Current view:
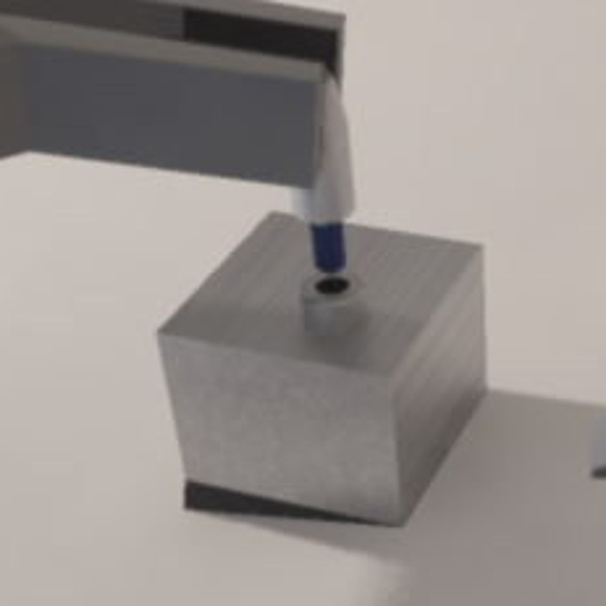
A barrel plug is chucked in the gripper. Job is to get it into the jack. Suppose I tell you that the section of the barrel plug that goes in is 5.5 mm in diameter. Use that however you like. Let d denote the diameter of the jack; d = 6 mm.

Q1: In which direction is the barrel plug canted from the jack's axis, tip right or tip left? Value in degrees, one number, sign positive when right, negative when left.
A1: 0.0

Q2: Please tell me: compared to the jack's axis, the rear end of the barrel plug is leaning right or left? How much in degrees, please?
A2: 0.0°

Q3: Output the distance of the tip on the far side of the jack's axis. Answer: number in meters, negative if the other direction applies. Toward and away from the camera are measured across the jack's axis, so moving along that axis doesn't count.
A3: +0.0001
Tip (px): (330, 267)
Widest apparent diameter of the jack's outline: 36 px
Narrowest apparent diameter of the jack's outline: 18 px
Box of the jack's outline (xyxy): [314, 276, 350, 295]
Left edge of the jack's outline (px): (314, 287)
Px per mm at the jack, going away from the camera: 3.1
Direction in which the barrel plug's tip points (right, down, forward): [0.02, 0.74, 0.67]
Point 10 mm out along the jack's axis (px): (326, 232)
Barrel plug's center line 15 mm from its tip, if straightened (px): (322, 185)
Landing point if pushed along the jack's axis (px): (332, 285)
